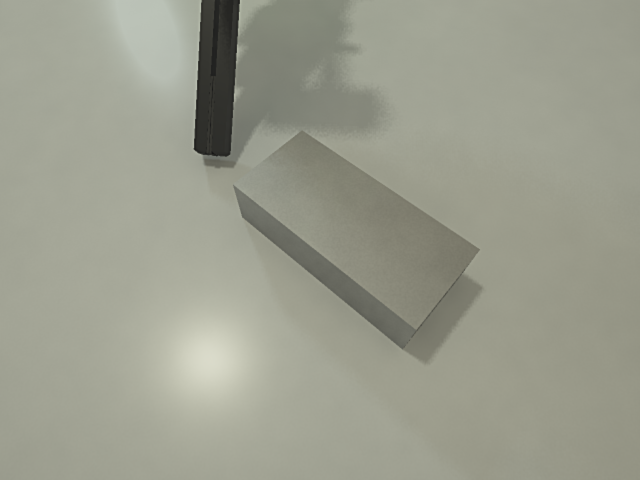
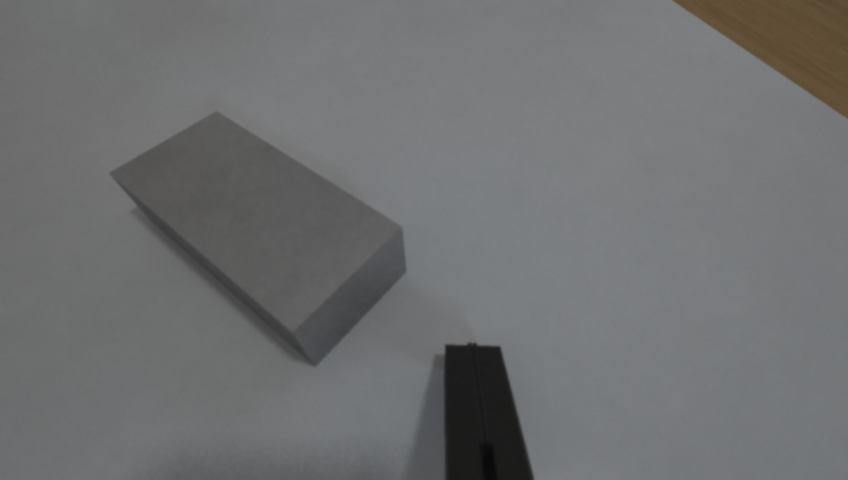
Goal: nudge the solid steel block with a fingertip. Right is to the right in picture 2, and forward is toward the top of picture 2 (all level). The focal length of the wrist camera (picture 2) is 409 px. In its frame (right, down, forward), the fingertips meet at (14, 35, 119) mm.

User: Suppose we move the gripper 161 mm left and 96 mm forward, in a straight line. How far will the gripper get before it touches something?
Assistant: About 30 mm

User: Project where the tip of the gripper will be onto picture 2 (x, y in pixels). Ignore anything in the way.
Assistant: (86, 147)

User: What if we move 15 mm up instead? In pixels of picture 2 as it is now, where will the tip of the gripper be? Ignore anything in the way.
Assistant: (475, 338)

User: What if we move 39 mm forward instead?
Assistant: (463, 249)

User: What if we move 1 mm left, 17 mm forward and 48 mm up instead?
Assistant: (477, 203)
